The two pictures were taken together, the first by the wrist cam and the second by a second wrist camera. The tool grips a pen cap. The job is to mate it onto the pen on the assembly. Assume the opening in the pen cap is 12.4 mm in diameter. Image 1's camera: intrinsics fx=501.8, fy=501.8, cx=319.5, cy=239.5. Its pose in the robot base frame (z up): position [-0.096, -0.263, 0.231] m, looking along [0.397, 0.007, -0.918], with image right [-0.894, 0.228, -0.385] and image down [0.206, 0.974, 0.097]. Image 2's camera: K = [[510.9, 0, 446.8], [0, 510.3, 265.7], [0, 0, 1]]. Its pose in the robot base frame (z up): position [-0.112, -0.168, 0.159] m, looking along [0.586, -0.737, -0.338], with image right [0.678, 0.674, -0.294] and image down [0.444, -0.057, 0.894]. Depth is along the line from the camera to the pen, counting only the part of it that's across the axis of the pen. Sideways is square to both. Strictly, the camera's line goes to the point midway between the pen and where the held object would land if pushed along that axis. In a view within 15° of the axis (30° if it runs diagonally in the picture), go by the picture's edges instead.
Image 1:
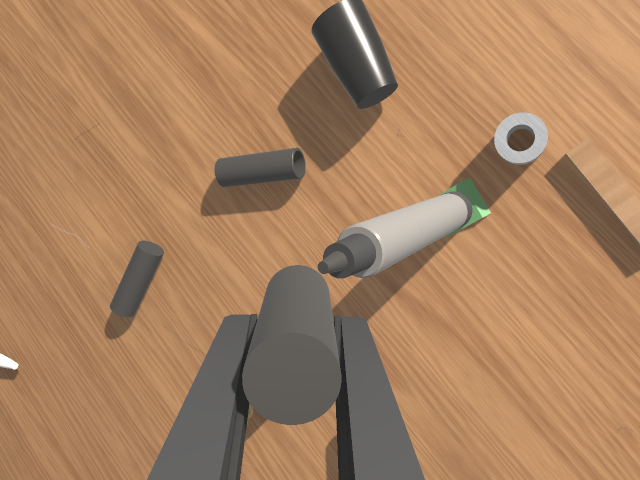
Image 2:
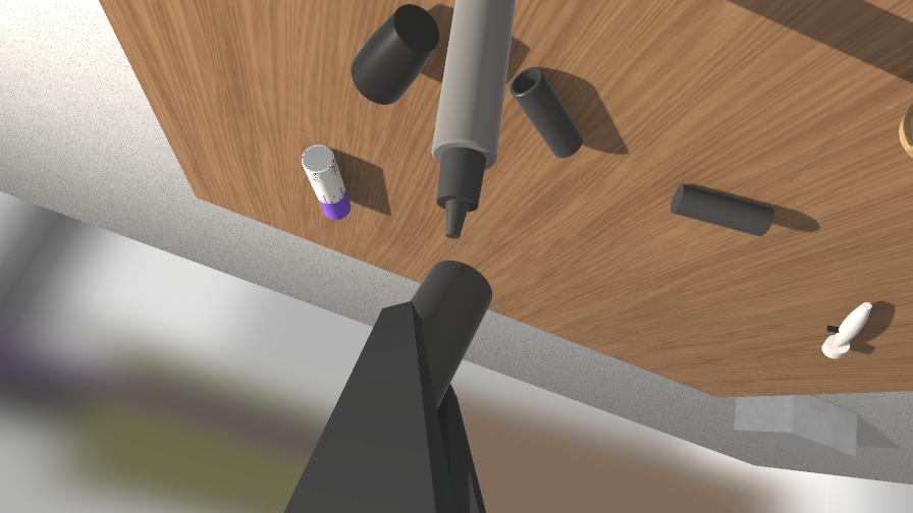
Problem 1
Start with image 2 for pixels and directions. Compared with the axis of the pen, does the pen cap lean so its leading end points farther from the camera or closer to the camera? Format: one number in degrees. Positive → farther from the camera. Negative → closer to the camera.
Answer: 28
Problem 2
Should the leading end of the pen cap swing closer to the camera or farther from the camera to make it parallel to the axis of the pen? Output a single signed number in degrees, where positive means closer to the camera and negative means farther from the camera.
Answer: 28
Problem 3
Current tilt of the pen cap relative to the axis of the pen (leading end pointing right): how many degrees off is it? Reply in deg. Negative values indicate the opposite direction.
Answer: 17
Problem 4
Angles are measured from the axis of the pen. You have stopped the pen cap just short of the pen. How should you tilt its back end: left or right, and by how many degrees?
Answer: Right, 17°
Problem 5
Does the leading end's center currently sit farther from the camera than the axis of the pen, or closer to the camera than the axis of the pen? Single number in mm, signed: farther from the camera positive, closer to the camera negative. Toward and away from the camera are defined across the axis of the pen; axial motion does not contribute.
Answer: -2
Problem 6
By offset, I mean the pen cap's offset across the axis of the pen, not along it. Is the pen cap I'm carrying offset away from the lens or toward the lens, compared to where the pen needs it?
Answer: It's offset toward the lens.
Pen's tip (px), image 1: x=322, y=267
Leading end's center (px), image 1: x=297, y=295
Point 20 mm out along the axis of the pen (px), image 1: x=276, y=288
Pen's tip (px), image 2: x=452, y=236
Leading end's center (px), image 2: x=460, y=286
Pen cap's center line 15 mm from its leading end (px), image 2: x=432, y=335
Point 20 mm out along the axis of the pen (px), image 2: x=441, y=320
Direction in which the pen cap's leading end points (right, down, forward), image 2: [0.40, -0.64, 0.66]
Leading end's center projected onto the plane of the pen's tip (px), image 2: x=467, y=235
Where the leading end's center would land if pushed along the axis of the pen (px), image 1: x=323, y=282
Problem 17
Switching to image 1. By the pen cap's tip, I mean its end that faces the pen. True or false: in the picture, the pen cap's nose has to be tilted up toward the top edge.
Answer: False
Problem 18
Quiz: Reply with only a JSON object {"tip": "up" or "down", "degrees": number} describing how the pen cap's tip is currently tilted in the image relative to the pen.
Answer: {"tip": "up", "degrees": 14}
